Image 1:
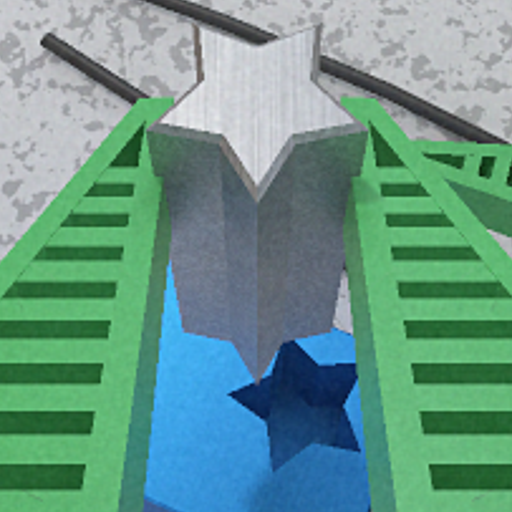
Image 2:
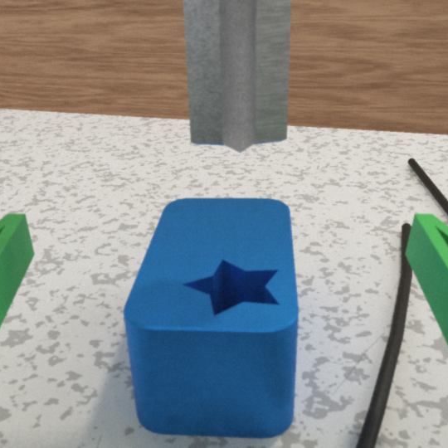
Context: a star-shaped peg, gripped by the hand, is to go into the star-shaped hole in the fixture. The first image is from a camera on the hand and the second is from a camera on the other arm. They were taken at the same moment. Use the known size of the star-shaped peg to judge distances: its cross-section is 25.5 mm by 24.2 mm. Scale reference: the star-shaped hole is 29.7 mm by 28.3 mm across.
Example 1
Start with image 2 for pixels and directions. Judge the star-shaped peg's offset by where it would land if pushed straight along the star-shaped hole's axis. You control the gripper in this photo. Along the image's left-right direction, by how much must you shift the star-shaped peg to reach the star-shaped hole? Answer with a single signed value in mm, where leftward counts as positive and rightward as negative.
+1 mm

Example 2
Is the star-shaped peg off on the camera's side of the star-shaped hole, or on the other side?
the other side

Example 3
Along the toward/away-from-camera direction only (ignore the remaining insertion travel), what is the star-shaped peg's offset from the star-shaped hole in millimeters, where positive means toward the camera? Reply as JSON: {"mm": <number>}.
{"mm": -10}

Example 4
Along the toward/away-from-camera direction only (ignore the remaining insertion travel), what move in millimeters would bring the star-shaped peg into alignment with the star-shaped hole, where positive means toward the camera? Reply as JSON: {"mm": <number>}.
{"mm": 10}
